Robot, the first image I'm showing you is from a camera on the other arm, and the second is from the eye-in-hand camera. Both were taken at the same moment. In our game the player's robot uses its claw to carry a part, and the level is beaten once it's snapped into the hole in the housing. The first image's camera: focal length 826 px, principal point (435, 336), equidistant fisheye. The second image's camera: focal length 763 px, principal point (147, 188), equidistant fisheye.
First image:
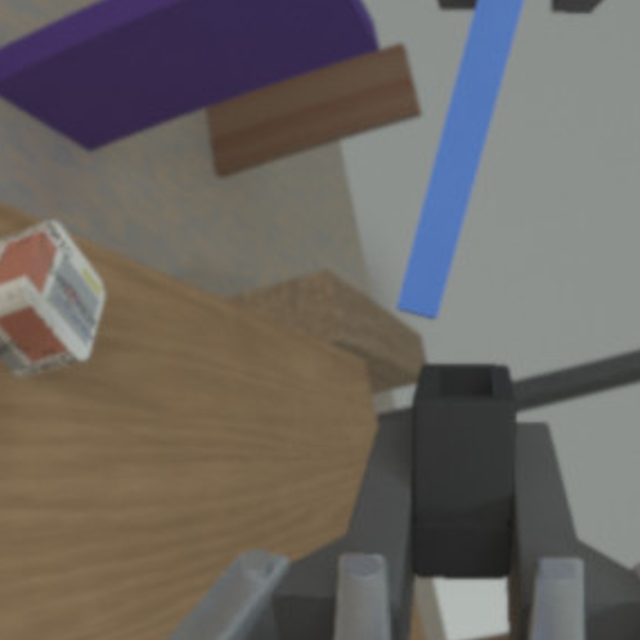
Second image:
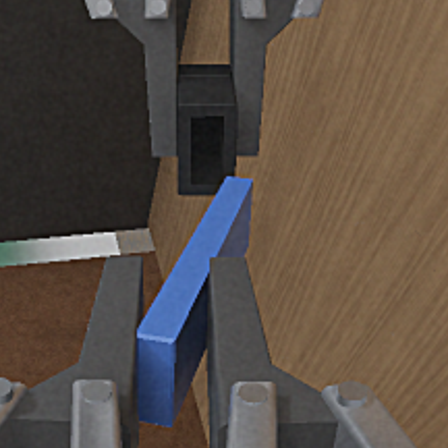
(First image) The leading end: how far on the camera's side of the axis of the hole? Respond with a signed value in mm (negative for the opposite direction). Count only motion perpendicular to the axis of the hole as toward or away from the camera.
-11.7
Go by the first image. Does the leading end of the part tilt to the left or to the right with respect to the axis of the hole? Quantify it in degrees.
left, 14°
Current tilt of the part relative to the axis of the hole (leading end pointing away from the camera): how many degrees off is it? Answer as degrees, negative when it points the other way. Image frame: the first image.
10
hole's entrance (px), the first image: (464, 381)
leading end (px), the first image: (420, 299)
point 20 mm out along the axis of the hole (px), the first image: (466, 264)
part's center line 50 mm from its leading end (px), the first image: (493, 30)
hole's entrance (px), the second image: (206, 151)
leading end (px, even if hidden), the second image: (238, 210)
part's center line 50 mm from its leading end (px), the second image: (196, 297)
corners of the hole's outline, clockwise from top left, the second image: (190, 116), (224, 116), (222, 184), (190, 185)
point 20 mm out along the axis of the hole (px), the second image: (209, 188)
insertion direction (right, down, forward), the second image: [0.04, -0.51, 0.86]
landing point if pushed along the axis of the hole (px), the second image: (235, 187)
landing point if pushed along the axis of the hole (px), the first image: (420, 365)
